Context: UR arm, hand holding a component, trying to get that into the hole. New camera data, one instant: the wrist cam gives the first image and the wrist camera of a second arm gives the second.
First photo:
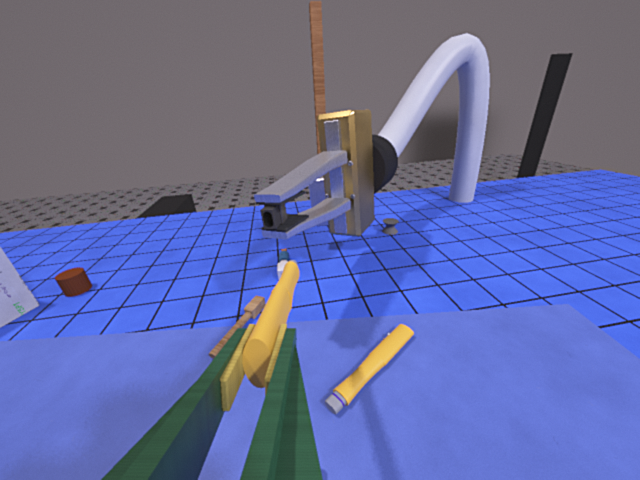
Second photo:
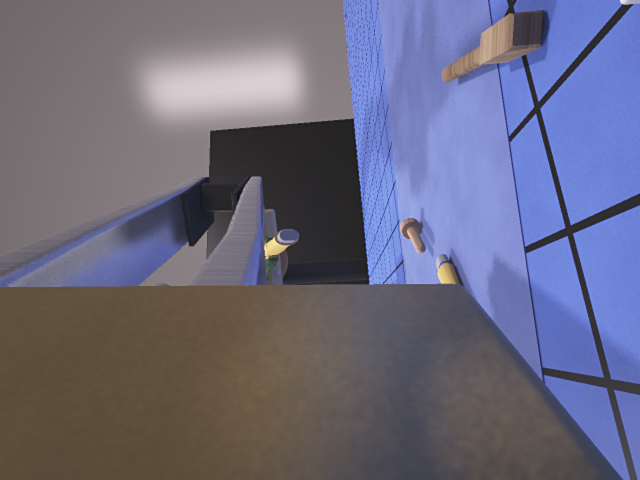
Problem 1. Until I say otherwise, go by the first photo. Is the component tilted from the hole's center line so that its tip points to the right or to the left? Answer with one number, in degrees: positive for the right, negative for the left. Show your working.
Tip at (293, 268)
50 mm back along its center line: (282, 296)
If it were straight, that would be at (266, 319)
The difference has a component of 16.2 px to the right
At about 2.0 px/mm, that's 16.2 / 2.0 = 8.1 mm
Its back end leans asin(8.1 / 50) = 9° that way, so its tip points to the left
Final answer: -9
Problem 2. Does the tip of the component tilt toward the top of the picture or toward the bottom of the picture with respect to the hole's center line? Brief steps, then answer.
Tip at (293, 268)
50 mm back along its center line: (282, 296)
If it were straight, that would be at (266, 319)
The difference has a component of 21.5 px toward the top of the picture
At about 1.67 px/mm, that's 21.5 / 1.67 = 12.9 mm
Its back end leans asin(12.9 / 50) = 15° that way, so its tip points toward the bottom of the picture
Final answer: down
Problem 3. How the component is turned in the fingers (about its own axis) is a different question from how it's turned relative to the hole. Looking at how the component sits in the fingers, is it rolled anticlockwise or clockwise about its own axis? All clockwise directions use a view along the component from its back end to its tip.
anticlockwise
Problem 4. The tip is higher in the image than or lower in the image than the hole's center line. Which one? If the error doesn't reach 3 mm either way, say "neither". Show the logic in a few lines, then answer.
Tip at (293, 268), hole at (268, 219)
Gap along the axis ≈ 21.0 mm
Pushed straight in, it lands at (300, 253)
Its miss has a component of 32.1 px toward the bottom of the picture
Scale that way ≈ 1.28 px/mm
Offset = 32.1 / 1.28 = 25.1 mm
Final answer: lower
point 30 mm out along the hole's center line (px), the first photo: (251, 236)
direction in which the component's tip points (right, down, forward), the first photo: [0.00, -0.17, 0.99]
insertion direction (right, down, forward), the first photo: [0.17, -0.41, 0.90]
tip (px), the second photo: (289, 235)
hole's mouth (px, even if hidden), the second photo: (232, 199)
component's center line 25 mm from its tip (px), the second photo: (282, 240)
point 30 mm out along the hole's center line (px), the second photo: (244, 202)
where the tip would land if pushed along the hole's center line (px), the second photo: (286, 237)
